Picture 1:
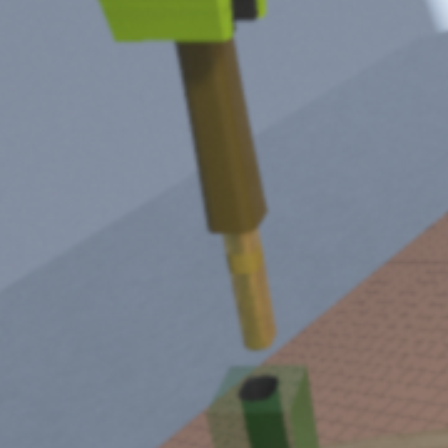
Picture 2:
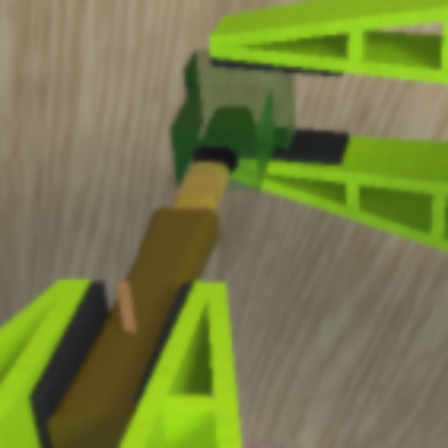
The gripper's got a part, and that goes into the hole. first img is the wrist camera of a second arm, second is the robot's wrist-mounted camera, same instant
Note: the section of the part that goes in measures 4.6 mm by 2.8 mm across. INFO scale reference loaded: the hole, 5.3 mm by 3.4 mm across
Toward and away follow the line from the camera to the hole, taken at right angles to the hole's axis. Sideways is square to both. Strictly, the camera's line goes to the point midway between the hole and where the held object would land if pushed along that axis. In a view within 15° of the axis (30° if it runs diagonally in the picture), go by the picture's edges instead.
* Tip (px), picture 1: (260, 340)
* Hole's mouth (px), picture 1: (258, 387)
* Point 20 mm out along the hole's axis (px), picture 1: (222, 202)
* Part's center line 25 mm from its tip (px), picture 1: (212, 80)
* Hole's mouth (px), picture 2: (215, 160)
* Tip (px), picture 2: (209, 172)
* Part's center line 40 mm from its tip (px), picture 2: (117, 383)
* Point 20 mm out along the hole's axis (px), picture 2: (178, 243)
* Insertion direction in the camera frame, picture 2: [0.01, -0.51, 0.86]
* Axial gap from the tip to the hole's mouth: 5.9 mm
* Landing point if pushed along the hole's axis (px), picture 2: (219, 150)
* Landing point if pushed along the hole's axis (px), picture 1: (269, 390)
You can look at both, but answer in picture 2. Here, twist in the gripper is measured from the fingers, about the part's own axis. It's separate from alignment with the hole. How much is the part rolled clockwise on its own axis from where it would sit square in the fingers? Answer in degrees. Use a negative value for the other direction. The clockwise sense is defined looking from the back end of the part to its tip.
0
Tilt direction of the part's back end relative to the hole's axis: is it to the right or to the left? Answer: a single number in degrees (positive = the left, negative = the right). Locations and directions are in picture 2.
0
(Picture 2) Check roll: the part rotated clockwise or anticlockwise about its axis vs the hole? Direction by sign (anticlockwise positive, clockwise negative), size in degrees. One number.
0
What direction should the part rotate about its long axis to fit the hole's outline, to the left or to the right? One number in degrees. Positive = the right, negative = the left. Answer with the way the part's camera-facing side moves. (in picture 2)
0
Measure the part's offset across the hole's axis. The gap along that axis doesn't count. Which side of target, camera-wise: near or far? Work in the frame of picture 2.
Near.
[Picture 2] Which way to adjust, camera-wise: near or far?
Far.
